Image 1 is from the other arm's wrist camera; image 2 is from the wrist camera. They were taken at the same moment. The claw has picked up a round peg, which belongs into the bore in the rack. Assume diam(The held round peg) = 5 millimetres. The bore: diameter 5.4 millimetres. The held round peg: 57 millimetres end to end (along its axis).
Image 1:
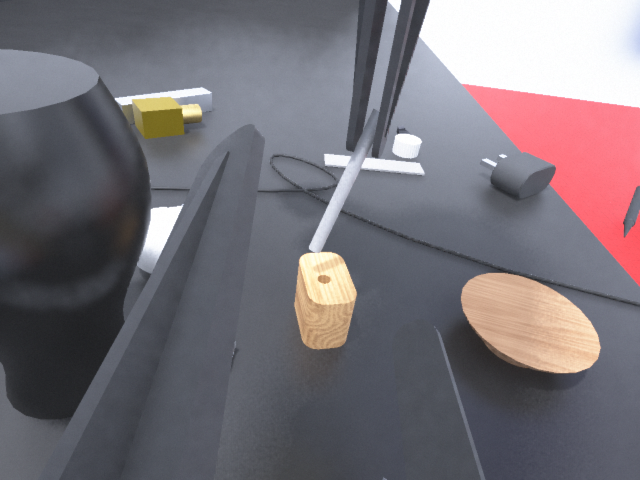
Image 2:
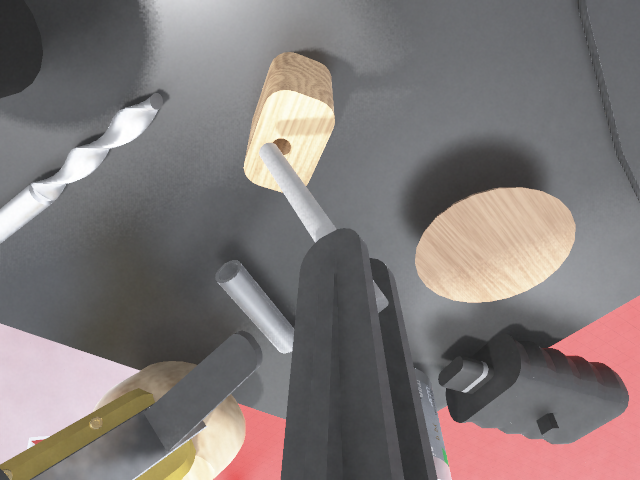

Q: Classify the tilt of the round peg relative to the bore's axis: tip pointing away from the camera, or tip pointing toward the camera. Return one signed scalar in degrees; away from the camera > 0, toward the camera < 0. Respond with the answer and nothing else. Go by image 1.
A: -16

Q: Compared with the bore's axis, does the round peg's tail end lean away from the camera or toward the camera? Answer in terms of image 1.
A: Away

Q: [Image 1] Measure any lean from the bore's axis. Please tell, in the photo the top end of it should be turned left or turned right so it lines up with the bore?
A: left

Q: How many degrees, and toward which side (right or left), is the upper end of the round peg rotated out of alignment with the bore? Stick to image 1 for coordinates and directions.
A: 16° to the right

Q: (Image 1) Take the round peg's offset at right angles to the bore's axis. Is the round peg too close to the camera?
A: No.

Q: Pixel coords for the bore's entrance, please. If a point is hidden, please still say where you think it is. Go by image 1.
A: [324, 278]

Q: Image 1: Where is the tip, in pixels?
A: [314, 249]

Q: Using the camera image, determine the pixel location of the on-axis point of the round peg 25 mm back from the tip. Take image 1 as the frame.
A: [341, 193]

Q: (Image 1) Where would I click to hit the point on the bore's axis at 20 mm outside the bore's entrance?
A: [330, 238]

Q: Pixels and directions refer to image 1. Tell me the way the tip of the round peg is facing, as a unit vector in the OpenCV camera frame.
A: [-0.40, 0.85, 0.34]

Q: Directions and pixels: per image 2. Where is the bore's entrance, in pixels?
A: [281, 147]

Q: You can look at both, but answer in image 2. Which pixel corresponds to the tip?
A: [268, 151]

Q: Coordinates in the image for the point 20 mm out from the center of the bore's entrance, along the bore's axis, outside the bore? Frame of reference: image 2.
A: [277, 190]

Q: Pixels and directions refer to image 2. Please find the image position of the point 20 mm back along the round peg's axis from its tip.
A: [297, 193]

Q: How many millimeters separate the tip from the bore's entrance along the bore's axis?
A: 11.4 mm

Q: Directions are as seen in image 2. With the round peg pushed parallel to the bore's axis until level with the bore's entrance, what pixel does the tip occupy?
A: [271, 129]

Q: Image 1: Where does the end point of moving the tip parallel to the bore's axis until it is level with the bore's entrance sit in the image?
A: [311, 271]

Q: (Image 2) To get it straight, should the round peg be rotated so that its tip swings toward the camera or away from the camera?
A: Toward the camera

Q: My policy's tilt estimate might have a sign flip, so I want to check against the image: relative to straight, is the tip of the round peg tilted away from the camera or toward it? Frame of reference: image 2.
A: The tip is tilted away from the camera.

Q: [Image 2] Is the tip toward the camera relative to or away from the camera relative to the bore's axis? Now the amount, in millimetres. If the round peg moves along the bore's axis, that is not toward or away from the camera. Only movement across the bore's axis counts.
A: 5.3 mm toward

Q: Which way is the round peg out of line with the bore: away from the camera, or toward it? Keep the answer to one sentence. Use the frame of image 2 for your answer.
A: It is out of line toward the camera.
